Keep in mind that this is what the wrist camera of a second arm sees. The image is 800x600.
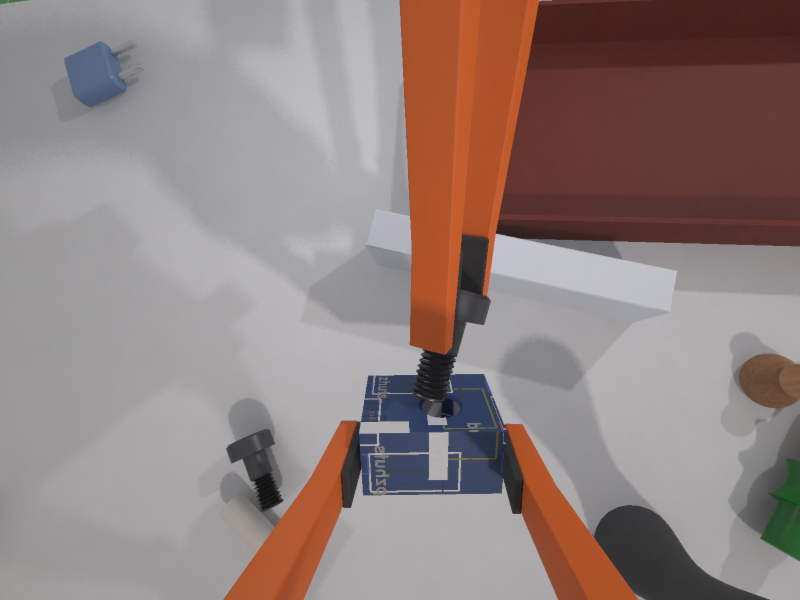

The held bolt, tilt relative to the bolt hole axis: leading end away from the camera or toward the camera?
toward

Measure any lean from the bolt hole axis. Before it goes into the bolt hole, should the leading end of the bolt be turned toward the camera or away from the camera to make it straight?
away

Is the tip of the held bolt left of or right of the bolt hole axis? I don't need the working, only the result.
left

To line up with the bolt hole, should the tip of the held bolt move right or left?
right

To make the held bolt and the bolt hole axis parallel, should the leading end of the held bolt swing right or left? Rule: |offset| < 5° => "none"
right

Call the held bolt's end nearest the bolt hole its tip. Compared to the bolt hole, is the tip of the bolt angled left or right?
Left.

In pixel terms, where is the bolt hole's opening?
[440, 404]

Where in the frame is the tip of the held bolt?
[427, 396]

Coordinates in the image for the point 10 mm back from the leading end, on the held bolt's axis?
[435, 367]

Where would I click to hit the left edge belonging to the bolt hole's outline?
[421, 404]

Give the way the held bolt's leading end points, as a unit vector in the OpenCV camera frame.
[-0.25, 0.96, 0.09]

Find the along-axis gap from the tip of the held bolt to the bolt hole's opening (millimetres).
2 mm

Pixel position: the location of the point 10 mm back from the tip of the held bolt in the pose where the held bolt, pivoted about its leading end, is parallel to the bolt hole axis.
[427, 368]

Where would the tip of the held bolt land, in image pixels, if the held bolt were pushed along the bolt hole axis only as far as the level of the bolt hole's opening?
[427, 401]

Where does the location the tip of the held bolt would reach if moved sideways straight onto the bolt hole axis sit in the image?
[440, 399]

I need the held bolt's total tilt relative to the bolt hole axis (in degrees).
21°
